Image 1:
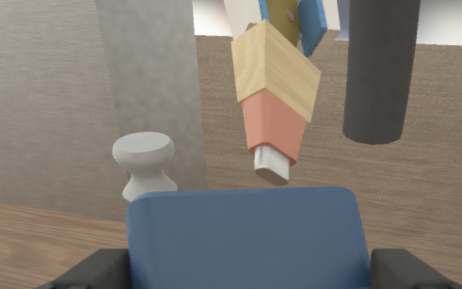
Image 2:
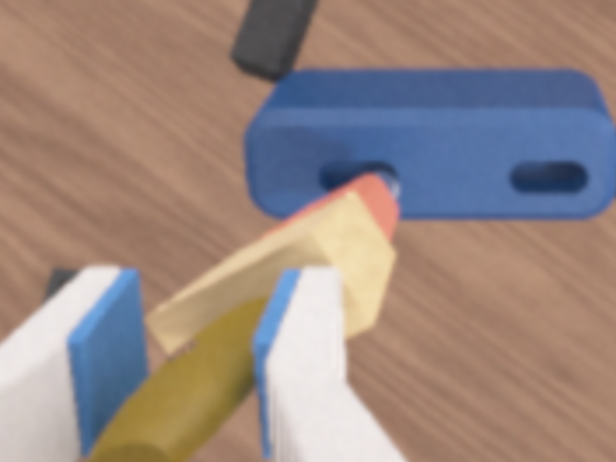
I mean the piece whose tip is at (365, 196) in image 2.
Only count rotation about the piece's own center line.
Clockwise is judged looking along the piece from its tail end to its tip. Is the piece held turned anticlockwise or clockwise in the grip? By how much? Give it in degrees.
anticlockwise, 32°
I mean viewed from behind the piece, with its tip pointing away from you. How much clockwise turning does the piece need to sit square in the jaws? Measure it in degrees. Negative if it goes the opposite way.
32
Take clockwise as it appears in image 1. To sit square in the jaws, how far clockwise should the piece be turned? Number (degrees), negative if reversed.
-32
